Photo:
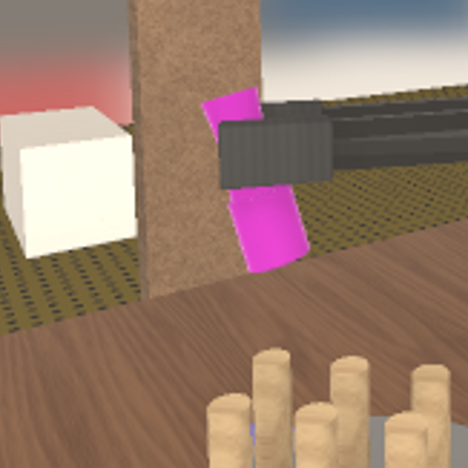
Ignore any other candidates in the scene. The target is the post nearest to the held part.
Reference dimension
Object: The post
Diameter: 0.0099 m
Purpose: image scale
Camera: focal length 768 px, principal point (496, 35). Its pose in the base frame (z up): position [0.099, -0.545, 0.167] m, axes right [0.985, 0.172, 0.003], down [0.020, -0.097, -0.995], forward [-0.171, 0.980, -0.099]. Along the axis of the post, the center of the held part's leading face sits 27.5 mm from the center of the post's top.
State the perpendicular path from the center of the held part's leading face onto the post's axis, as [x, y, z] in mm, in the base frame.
[-3.3, 0.2, 0.0]

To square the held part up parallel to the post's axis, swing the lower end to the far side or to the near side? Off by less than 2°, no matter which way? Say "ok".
Far side

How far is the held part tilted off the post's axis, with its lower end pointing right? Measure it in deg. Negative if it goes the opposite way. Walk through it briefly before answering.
Lower end at (279, 260)
30 mm back along its center line: (246, 151)
If it were straight, that would be at (277, 148)
The difference has a component of 31.1 px left
At about 4.03 px/mm, that's 31.1 / 4.03 = 7.7 mm
Its top leans asin(7.7 / 30) = 15° that way, so its lower end points right
Answer: +15

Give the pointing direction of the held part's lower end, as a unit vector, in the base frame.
[0.30, -0.02, -0.95]
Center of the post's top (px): (271, 358)
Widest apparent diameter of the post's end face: 39 px
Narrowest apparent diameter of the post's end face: 18 px
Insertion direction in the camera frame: [0.00, 1.00, 0.10]
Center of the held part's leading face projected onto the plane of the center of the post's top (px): (282, 360)
